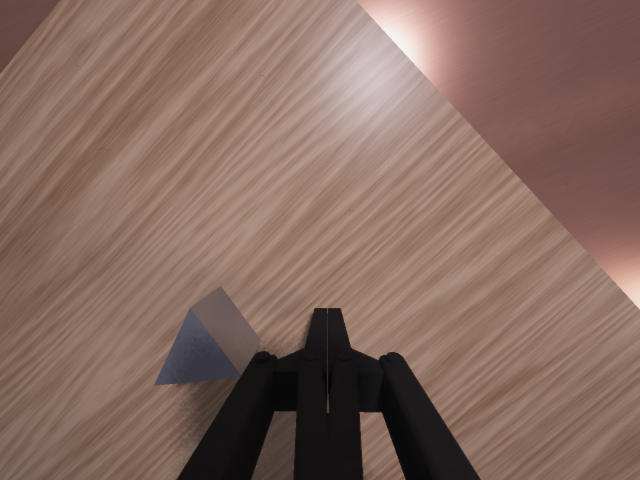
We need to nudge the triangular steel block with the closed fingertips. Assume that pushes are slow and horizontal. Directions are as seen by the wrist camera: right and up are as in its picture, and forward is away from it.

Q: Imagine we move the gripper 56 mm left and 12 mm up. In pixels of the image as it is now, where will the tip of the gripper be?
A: (209, 296)

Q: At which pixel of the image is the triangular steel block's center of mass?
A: (211, 339)

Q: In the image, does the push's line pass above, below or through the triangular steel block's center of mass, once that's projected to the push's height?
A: Above it

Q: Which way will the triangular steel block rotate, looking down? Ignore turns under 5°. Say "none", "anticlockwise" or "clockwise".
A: anticlockwise
